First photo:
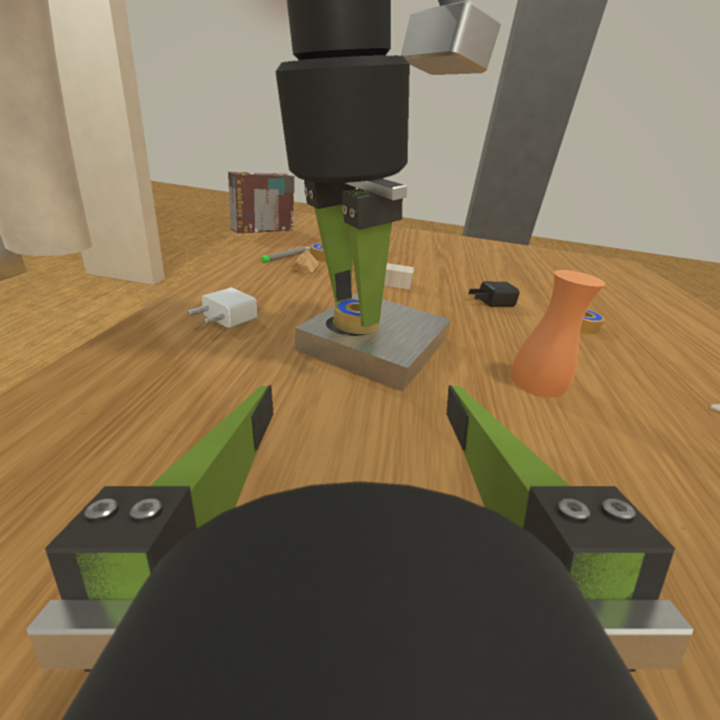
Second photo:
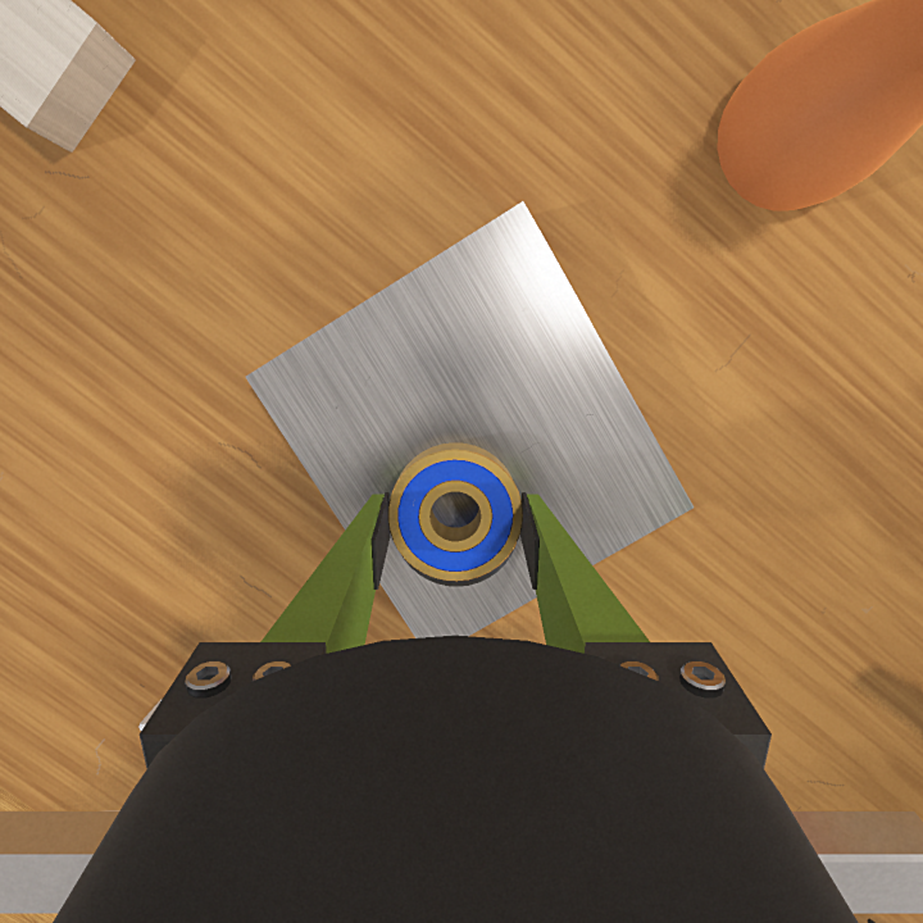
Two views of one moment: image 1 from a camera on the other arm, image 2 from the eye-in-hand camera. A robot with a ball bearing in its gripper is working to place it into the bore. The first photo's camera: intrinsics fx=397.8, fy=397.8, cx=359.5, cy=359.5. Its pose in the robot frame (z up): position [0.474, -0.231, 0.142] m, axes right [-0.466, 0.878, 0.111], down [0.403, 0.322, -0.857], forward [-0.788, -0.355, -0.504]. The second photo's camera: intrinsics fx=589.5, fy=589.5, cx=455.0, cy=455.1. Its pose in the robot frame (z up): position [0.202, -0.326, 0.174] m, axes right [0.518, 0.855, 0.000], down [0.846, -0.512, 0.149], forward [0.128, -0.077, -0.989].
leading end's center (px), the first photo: (356, 323)
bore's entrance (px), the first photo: (349, 324)
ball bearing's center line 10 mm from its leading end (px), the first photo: (357, 310)
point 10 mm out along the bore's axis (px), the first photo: (350, 312)
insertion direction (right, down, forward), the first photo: [-0.11, 0.86, 0.50]
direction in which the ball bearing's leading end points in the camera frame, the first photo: [-0.10, 0.86, 0.51]
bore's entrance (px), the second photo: (456, 526)
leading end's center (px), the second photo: (455, 504)
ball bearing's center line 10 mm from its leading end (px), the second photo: (455, 514)
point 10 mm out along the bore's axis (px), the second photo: (456, 537)
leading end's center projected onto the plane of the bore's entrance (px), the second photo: (455, 504)
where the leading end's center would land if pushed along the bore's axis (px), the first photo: (356, 323)
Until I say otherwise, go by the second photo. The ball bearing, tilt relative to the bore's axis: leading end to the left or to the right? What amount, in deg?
0.0°
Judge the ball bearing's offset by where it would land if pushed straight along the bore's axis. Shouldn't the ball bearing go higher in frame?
No
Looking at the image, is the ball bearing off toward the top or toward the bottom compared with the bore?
It's off toward the top of the image.
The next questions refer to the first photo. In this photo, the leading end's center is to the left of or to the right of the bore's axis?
right
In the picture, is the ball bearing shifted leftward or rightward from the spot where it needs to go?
It's shifted rightward.
